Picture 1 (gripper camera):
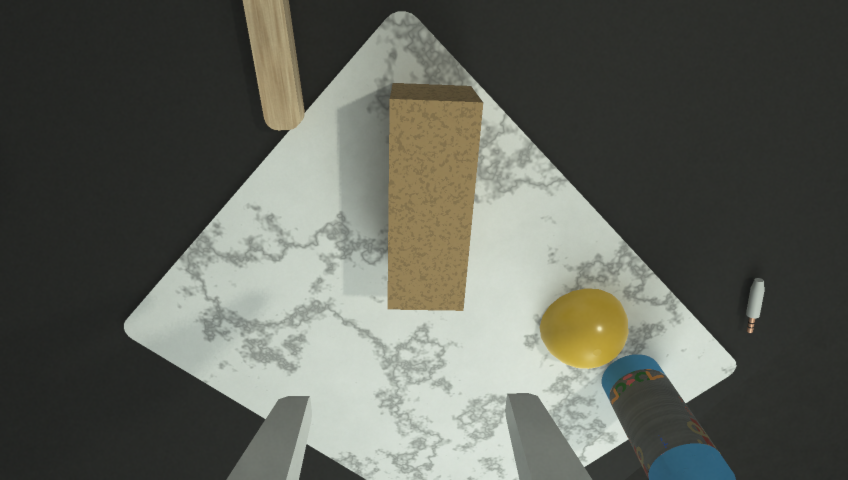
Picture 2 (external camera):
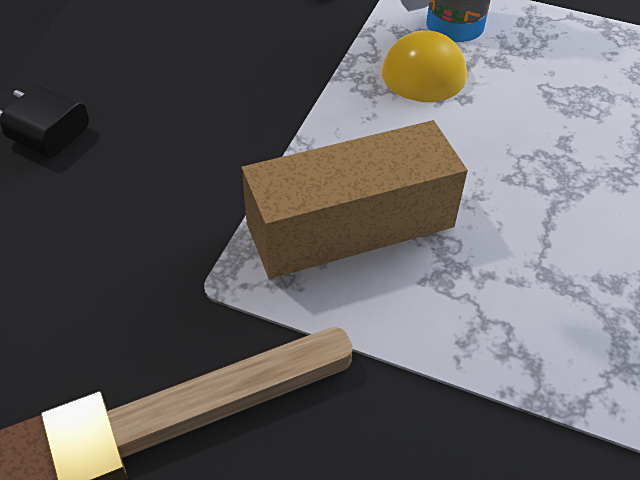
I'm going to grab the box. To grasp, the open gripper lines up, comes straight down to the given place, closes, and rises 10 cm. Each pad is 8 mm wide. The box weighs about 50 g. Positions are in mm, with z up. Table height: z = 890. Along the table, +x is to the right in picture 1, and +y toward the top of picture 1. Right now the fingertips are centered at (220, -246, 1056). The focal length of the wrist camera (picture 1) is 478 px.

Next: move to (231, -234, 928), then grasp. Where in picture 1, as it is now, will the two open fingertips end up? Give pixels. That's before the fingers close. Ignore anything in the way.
(379, 185) and (483, 185)

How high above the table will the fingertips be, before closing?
38 mm

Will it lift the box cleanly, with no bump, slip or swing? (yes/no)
yes
